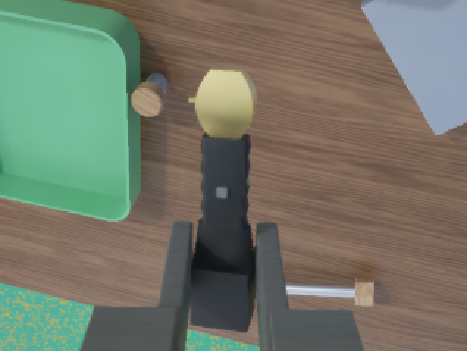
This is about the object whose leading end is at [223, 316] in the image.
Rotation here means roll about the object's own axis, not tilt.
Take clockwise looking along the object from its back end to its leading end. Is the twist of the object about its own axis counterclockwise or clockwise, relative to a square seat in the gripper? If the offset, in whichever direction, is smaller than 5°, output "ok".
clockwise
